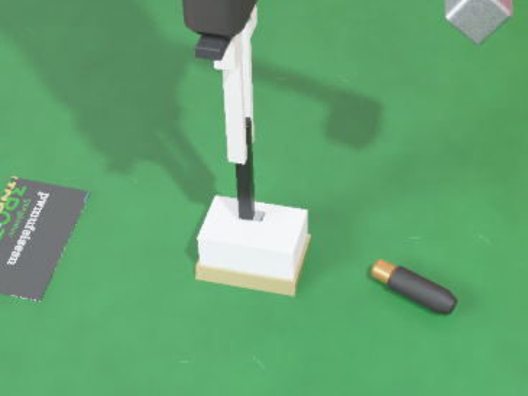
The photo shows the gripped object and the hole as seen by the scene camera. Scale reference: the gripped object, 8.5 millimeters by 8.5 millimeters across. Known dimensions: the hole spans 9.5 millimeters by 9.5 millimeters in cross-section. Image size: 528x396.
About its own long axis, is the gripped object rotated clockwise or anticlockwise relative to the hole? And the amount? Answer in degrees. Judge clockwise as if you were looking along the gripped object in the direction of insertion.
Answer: Hard to tell from this view: probably between 5.0° clockwise and 30.0° anticlockwise. A closer look or another angle would help.
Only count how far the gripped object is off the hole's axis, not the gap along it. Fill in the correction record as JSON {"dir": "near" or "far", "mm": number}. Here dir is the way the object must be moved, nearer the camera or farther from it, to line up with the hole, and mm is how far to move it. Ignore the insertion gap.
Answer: {"dir": "far", "mm": 2.1}
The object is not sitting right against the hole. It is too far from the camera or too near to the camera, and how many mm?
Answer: Too near to the camera, by 2.1 mm.
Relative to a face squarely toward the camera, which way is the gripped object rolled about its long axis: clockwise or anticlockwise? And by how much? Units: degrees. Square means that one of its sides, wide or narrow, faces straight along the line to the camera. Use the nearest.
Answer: Unclear from this view: somewhere between 29.0° clockwise and 6.0° anticlockwise. I'd look again from closer, or from another side.
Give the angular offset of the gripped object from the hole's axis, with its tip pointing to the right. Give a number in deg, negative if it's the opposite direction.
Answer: 0.1
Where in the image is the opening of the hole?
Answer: x=256, y=215
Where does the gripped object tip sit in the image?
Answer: x=247, y=215
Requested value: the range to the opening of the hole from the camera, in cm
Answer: 59.7 cm
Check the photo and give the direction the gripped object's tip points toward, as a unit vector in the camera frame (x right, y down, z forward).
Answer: [-0.02, 0.64, 0.77]
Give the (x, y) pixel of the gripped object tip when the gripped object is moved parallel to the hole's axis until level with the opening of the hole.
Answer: x=247, y=218
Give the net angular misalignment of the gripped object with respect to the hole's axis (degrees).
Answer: 0.1°
